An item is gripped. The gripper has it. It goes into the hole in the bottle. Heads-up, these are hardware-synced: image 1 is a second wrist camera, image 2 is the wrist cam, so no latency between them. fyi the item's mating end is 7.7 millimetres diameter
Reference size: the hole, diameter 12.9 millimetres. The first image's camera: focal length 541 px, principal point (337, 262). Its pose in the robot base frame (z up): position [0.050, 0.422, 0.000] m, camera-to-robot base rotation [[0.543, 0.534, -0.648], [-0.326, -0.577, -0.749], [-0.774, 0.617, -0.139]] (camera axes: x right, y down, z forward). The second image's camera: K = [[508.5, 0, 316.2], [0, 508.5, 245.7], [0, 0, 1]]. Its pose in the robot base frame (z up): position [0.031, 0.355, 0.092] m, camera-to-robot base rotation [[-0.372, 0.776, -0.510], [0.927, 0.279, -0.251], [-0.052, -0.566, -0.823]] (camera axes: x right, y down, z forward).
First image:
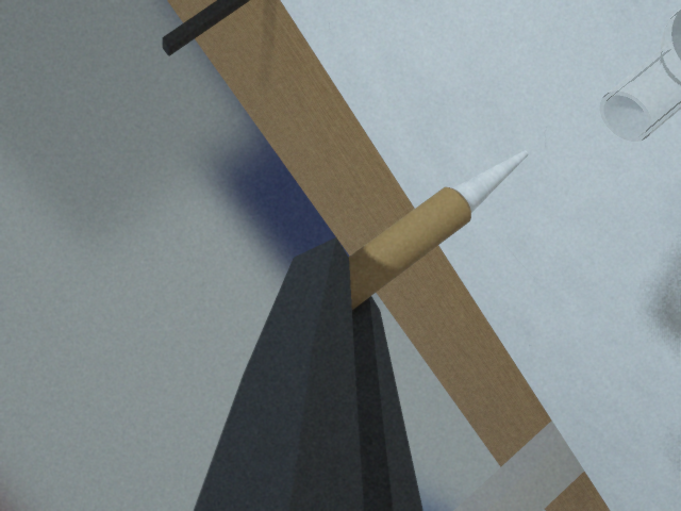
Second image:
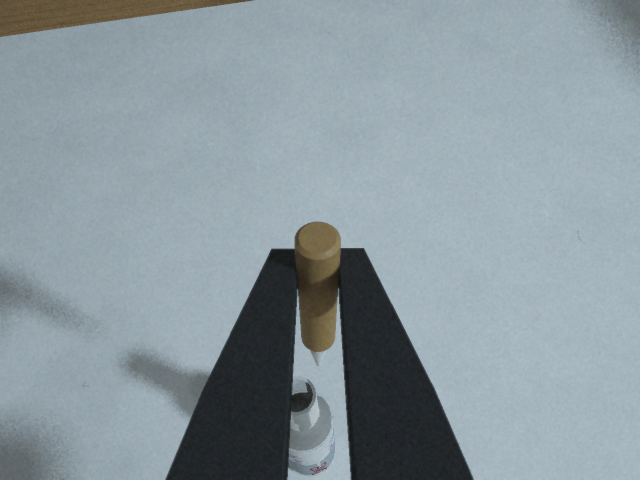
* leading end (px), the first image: (526, 153)
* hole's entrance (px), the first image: (624, 116)
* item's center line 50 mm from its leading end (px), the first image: (365, 272)
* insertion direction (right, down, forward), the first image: [0.77, -0.62, 0.14]
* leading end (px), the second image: (318, 364)
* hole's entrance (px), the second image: (296, 395)
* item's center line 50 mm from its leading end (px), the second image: (317, 290)
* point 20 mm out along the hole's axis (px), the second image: (291, 376)
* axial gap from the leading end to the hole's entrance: 30 mm
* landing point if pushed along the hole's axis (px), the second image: (322, 393)
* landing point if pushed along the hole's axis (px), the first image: (612, 82)
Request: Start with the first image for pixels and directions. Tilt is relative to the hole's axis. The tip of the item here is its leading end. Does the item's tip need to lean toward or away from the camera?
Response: It needs to lean toward the camera.
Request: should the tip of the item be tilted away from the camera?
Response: no
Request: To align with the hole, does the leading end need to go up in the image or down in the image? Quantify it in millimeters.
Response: down, 9 mm
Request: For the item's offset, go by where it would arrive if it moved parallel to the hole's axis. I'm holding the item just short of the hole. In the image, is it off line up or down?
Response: up
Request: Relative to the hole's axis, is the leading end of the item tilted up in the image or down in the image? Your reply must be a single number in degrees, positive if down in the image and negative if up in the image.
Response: 2
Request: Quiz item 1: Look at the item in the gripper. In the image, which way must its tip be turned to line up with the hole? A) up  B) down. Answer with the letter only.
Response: A
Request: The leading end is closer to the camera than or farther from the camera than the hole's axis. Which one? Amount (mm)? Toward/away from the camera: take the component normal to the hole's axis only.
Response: closer, 5 mm
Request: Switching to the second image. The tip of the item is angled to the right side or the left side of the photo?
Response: It is angled to the left side.
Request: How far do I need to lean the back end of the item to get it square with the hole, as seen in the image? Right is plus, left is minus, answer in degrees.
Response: -3°
